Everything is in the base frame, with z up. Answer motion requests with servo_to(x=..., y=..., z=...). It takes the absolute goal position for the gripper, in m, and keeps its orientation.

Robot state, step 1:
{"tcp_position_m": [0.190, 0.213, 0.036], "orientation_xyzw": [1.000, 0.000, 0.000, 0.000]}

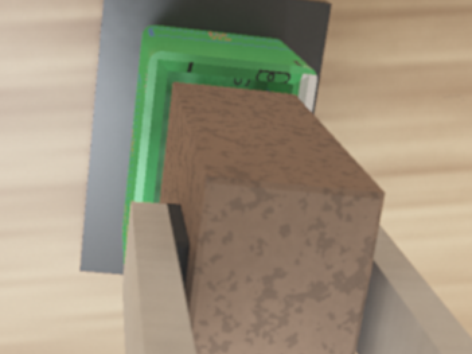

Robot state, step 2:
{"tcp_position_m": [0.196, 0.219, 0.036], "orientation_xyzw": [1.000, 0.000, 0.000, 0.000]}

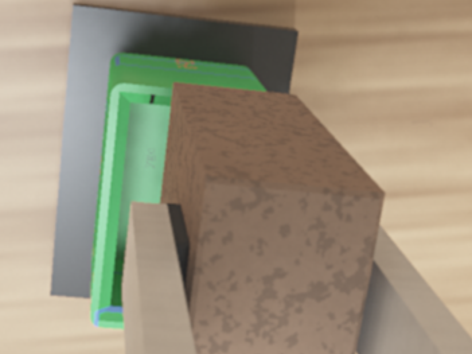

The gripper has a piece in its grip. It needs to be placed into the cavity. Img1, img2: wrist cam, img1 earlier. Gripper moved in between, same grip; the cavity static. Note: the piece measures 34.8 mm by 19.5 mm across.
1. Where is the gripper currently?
[0.196, 0.219, 0.036]

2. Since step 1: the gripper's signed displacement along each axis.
[0.006, 0.006, 0.000]

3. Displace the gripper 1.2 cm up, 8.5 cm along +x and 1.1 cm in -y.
servo_to(x=0.281, y=0.208, z=0.048)
